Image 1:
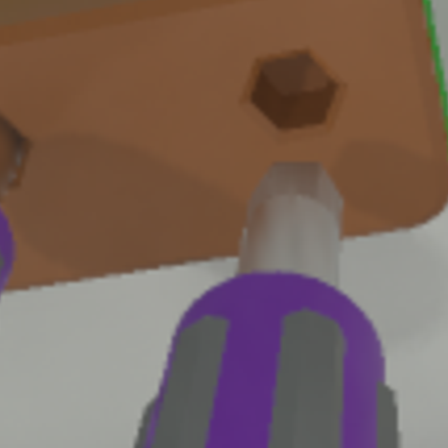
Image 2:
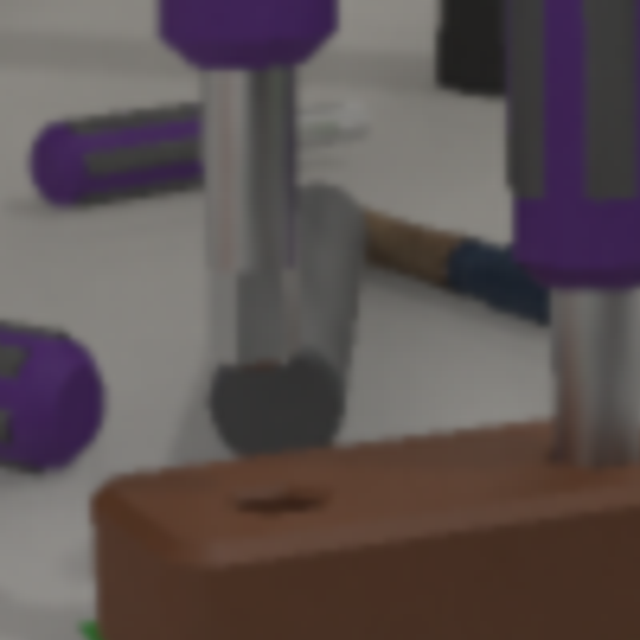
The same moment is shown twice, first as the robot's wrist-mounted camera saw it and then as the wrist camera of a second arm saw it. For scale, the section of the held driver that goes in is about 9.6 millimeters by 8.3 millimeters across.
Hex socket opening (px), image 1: [293, 96]
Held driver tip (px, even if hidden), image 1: [296, 195]
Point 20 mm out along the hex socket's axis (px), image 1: [284, 176]
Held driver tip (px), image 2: [254, 359]
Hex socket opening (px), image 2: [278, 498]
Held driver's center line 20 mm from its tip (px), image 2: [250, 166]
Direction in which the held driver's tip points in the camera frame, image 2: [0.04, 0.96, 0.27]
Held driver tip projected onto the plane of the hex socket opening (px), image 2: [260, 486]
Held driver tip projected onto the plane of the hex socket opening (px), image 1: [301, 140]
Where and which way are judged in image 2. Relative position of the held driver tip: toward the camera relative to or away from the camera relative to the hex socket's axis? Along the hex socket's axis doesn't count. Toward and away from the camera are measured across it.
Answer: Away
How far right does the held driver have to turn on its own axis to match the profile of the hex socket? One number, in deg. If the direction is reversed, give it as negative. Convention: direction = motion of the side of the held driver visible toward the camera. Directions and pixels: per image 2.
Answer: 13
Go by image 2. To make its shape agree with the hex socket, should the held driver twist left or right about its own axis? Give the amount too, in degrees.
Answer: Right, 13°
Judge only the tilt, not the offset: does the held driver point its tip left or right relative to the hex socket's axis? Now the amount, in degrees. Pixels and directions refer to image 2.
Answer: Left, 1°
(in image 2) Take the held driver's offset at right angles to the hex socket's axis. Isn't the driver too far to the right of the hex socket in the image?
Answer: No
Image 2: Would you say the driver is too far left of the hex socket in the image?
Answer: Yes
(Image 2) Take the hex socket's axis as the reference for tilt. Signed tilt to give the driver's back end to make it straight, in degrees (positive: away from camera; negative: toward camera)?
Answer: +2°
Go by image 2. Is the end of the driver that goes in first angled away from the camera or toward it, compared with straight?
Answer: away
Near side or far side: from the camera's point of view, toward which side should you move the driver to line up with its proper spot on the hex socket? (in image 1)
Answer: Near side
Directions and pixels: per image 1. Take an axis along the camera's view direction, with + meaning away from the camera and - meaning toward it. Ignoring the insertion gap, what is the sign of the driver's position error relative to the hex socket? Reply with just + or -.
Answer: +
